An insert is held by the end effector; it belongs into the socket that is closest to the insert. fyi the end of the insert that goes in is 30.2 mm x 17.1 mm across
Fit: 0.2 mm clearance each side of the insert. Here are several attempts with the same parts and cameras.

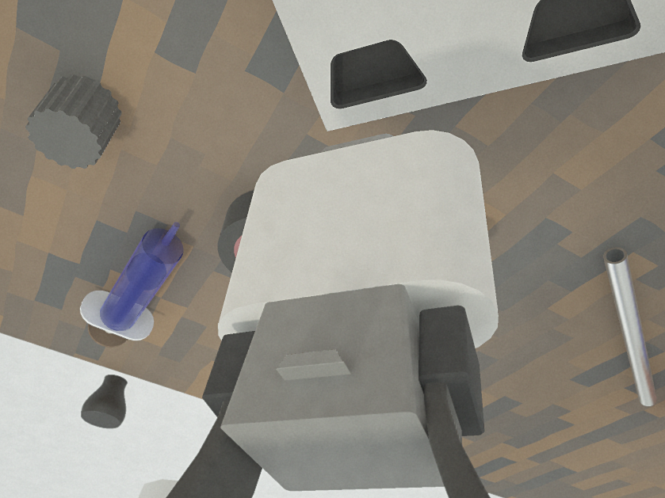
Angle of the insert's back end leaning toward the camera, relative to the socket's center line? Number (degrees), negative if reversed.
0.0
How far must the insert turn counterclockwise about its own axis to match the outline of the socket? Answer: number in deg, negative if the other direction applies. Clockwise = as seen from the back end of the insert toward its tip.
0.0
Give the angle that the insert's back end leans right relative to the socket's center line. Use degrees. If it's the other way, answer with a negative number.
0.0
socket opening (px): [371, 74]
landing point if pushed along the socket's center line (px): [371, 74]

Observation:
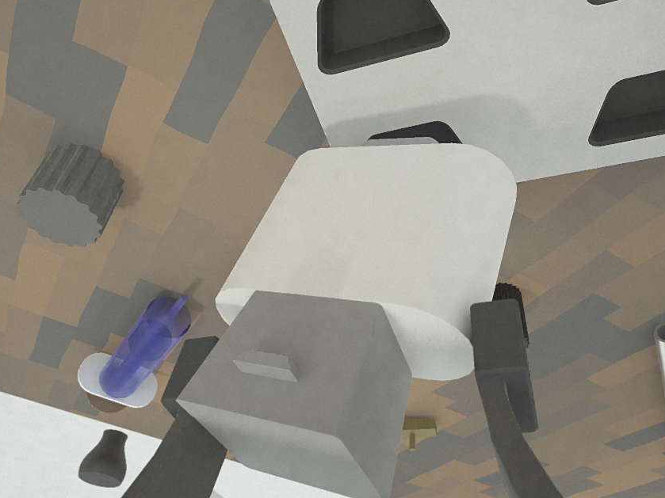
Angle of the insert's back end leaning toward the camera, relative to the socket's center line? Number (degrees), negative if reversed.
-2.9
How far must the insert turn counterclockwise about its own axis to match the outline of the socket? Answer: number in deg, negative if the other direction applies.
-0.2
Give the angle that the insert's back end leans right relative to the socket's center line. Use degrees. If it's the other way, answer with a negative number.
-15.7
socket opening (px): [412, 155]
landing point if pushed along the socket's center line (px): [406, 138]

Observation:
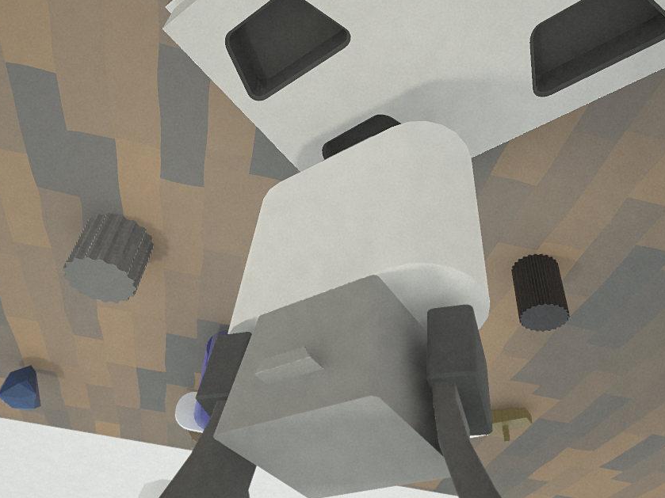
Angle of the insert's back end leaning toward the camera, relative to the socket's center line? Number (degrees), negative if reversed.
+2.0
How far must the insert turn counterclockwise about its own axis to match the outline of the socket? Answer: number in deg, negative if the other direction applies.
+2.9
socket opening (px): [369, 152]
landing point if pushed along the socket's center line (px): [364, 146]
